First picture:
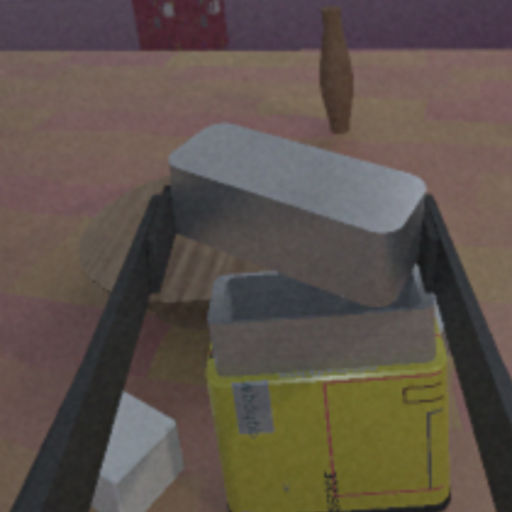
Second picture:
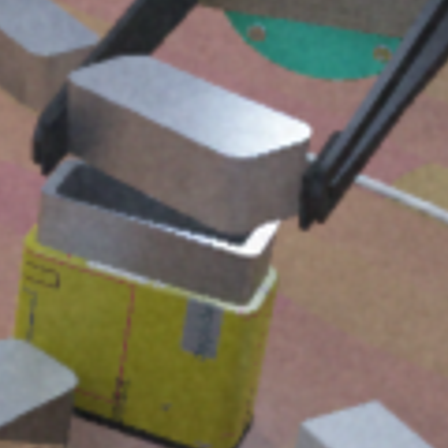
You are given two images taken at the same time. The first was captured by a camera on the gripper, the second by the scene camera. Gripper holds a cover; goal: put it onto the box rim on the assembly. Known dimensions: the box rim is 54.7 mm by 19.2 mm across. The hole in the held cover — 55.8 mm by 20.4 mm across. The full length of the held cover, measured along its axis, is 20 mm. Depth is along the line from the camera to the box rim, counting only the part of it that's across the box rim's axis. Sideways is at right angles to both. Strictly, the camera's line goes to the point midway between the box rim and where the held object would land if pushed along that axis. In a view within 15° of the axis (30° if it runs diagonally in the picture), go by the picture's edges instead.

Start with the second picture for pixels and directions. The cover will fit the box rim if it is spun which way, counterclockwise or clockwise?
counterclockwise
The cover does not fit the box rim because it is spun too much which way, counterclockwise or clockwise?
clockwise
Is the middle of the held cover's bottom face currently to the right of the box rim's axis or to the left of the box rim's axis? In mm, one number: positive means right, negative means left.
+4.3
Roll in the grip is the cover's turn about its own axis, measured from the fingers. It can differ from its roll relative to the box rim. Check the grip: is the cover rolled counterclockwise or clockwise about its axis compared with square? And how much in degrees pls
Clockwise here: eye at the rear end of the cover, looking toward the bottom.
28° clockwise
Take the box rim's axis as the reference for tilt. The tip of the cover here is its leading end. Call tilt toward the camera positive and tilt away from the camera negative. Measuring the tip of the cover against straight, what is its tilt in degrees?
+6°
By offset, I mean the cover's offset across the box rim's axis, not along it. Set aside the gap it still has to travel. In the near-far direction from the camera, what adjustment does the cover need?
Move it farther from the camera.
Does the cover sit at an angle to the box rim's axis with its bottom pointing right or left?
right
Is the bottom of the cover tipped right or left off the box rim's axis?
right
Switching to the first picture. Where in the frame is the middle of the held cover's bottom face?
(292, 240)
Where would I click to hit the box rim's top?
(319, 291)
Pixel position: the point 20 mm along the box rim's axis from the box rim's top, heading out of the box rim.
(312, 221)
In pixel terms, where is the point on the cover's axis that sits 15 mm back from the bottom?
(292, 189)
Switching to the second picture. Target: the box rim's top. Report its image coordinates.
(157, 204)
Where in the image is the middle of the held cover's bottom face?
(180, 178)
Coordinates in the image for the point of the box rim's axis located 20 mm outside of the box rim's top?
(168, 136)
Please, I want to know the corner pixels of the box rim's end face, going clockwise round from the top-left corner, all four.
(66, 156), (281, 218), (255, 256), (37, 191)
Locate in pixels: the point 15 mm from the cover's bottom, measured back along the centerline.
(184, 122)
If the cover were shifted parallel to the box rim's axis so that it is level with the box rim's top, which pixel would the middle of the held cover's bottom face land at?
(174, 220)
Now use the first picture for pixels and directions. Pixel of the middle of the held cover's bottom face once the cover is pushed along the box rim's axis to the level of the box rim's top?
(296, 281)
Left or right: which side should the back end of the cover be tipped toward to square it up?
Left
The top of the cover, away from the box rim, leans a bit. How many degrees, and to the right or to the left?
6° to the right
